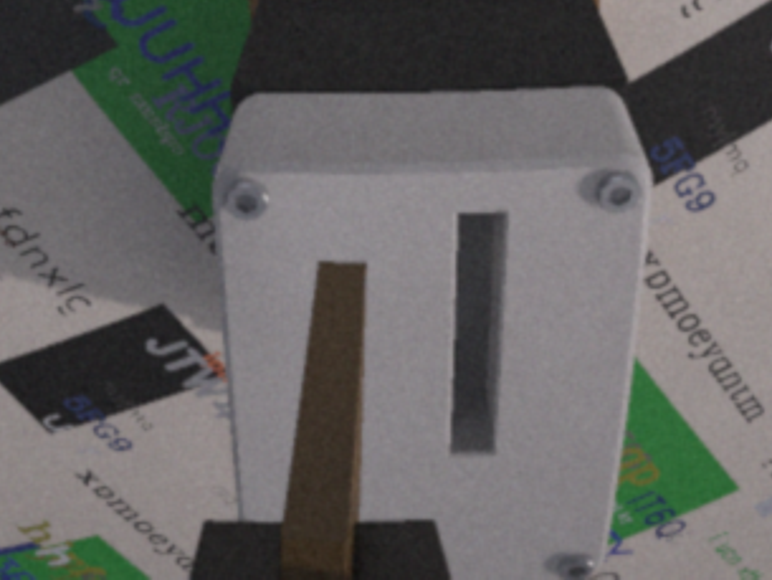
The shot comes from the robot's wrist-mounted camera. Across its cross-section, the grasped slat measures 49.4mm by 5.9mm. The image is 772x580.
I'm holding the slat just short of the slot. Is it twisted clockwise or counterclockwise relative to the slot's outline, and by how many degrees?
Clockwise, 2 degrees.

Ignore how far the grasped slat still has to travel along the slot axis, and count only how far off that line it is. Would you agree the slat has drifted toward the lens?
Yes

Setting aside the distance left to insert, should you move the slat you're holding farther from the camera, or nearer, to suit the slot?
Farther

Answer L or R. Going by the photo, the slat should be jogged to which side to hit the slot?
R

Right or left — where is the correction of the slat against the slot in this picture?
Right
